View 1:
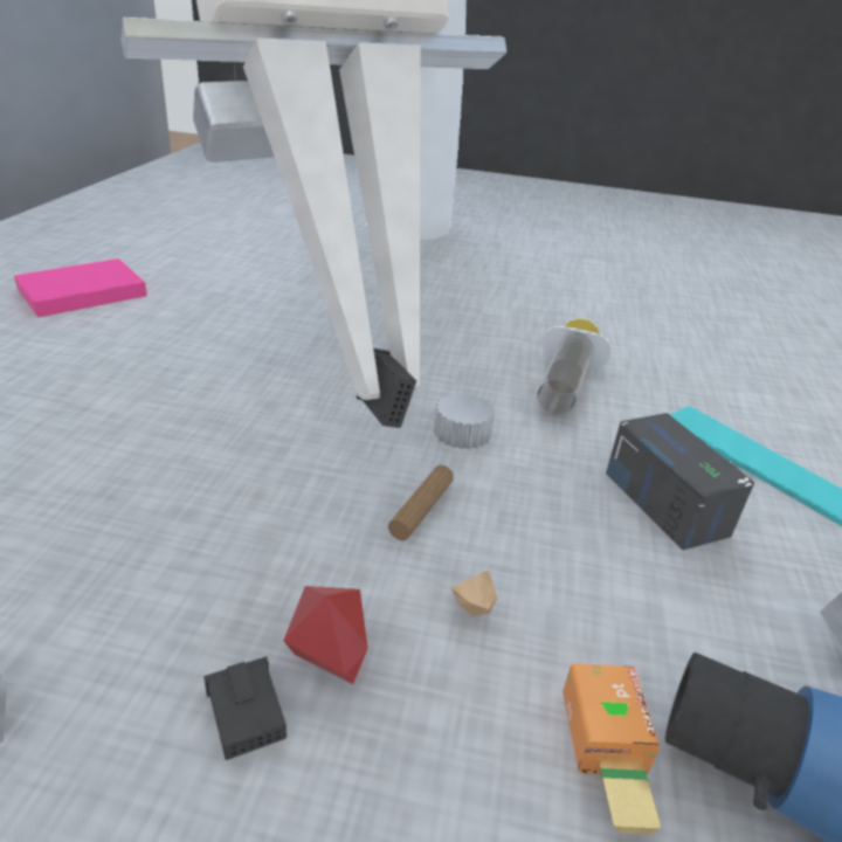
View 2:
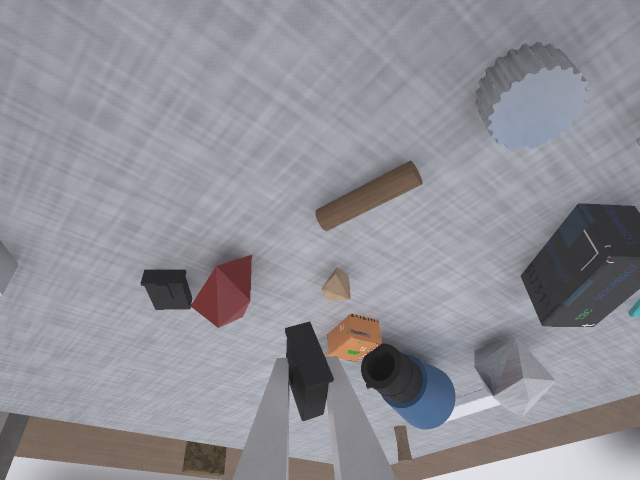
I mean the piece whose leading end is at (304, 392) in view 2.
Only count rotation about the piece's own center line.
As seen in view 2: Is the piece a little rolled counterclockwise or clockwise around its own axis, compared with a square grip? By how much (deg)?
17° counterclockwise
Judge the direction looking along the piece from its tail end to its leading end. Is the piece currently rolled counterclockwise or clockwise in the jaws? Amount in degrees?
17° counterclockwise
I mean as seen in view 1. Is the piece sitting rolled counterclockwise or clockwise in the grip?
clockwise
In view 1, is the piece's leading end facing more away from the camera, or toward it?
toward
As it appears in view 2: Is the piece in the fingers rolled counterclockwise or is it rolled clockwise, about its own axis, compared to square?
counterclockwise
